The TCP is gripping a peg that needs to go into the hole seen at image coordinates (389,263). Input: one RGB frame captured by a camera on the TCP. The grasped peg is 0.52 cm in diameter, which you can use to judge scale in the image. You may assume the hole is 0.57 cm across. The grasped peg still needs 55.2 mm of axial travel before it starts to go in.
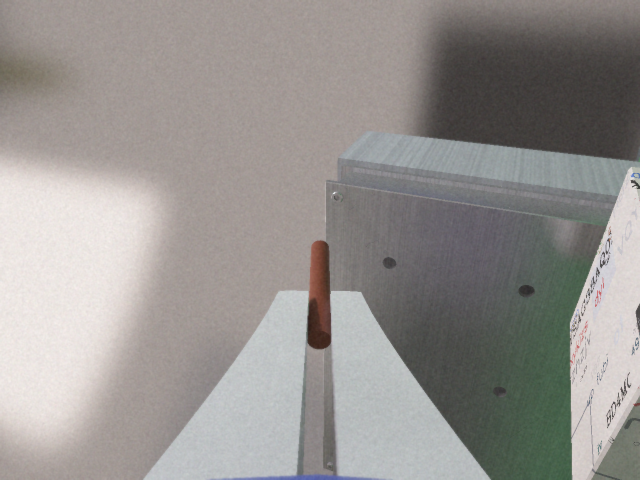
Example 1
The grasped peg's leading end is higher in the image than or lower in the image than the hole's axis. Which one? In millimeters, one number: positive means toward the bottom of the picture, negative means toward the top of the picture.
-35.1
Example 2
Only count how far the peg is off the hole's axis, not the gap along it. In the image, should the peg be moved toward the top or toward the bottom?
Bottom
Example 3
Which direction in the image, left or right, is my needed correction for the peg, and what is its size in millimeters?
Right, 8.7 mm
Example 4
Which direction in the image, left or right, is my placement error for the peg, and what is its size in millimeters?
Left, 8.7 mm
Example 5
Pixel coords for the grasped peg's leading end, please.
(320,248)
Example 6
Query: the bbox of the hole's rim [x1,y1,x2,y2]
[382, 257, 396, 269]
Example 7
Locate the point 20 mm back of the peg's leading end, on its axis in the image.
(319,287)
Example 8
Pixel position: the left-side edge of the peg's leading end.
(311,248)
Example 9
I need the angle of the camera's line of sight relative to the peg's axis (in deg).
29
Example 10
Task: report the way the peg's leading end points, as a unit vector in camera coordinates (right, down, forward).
[0.01, -0.49, 0.87]
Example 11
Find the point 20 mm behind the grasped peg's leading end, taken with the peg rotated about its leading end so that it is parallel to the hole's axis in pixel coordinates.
(290,285)
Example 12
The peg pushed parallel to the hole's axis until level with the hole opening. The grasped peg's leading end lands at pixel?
(374,179)
